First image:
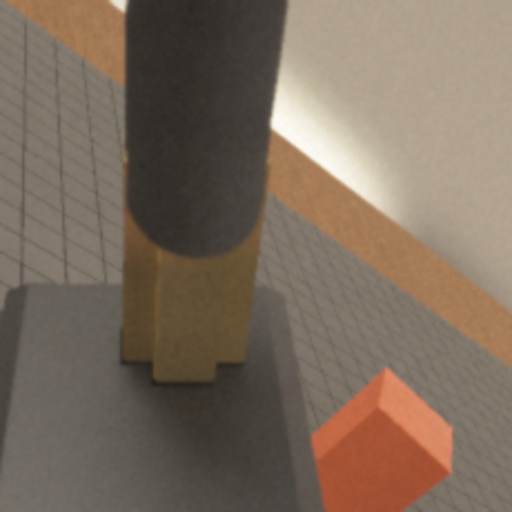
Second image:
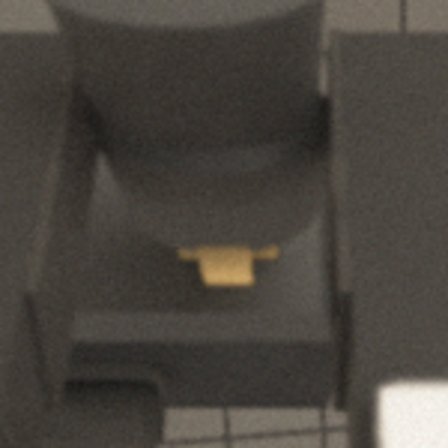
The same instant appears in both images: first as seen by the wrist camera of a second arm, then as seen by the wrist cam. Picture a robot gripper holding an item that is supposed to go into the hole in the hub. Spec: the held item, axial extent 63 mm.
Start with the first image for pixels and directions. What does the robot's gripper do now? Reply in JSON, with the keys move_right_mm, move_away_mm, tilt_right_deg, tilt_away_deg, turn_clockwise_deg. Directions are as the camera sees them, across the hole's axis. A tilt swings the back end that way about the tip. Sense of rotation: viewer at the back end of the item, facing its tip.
{"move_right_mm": -0.1, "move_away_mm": 0.0, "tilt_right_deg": 0, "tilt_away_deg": 0, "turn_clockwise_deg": 0}
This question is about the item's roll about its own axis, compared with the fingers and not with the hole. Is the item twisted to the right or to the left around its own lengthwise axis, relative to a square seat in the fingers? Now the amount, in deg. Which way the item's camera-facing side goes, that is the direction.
0°
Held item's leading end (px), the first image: (182, 345)
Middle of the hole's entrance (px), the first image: (180, 347)
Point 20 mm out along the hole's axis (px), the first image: (197, 90)
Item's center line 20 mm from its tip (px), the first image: (199, 88)
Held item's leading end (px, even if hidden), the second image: (230, 236)
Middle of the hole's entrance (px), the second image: (230, 235)
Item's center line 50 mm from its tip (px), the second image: (198, 61)
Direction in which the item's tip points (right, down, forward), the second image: [0.00, 0.39, 0.92]
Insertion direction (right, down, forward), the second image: [0.00, 0.39, 0.92]
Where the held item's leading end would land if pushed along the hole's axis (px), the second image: (230, 236)
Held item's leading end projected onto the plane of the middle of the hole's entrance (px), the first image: (182, 347)
